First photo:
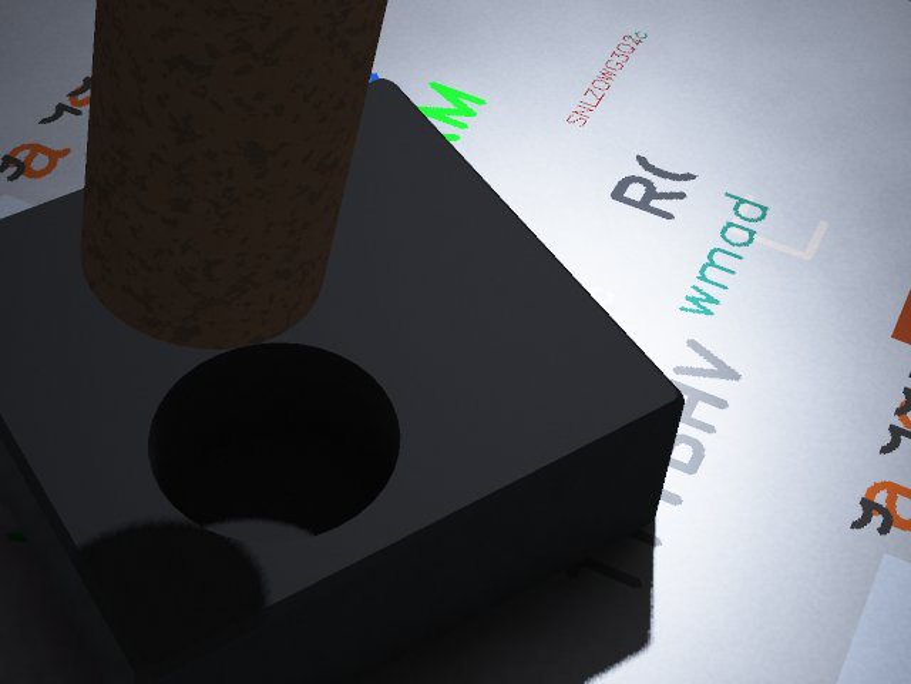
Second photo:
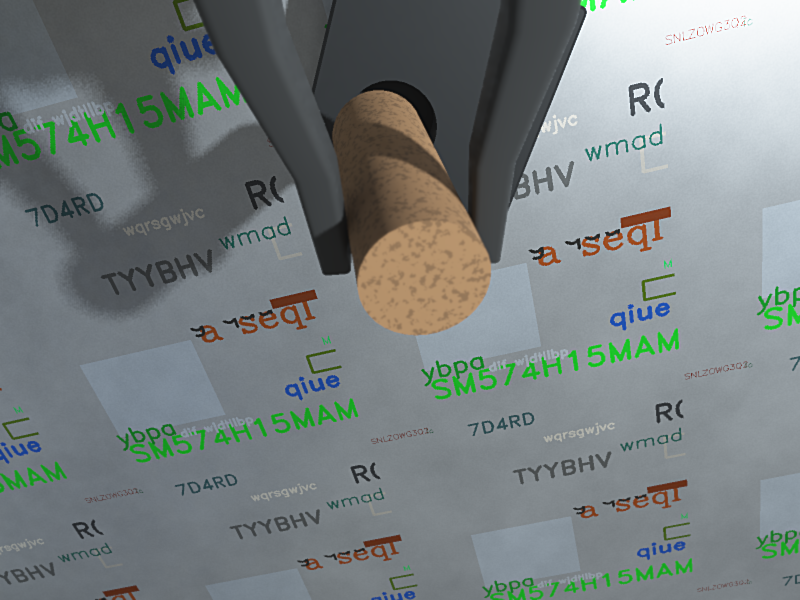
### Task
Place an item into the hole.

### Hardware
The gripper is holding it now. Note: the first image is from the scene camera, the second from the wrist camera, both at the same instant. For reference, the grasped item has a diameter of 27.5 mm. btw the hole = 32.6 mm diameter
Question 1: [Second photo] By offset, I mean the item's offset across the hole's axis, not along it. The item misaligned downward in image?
No

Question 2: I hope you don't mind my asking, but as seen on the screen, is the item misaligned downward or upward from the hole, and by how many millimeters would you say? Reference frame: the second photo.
Upward, 5.4 mm

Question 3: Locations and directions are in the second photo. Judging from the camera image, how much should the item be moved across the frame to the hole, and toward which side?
4.2 mm toward the right

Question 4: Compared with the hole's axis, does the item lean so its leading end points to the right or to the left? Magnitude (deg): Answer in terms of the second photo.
Left, 7°

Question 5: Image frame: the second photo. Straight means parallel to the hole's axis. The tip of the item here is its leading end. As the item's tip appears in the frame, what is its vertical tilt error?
Tip tilted up

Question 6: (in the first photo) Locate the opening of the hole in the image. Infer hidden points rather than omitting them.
[275, 437]

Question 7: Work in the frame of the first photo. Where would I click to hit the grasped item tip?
[204, 258]

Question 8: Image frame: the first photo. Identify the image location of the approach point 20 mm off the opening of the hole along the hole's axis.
[268, 335]

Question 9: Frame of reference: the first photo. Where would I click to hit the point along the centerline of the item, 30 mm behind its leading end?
[235, 49]

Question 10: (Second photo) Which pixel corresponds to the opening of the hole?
[390, 128]

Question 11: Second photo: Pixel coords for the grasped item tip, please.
[377, 135]

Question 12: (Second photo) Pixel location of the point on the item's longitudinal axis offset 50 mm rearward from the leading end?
[401, 208]

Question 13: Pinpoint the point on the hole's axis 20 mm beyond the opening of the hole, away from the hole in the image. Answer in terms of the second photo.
[391, 142]

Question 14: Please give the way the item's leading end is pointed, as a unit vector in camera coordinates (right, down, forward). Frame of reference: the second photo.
[-0.14, -0.56, 0.82]

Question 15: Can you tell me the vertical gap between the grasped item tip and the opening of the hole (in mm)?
32.8 mm

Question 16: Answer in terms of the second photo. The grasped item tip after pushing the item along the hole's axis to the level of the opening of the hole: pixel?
[378, 112]

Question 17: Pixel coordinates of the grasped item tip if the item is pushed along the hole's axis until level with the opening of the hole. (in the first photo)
[222, 434]

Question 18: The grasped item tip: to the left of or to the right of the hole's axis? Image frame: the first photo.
Left
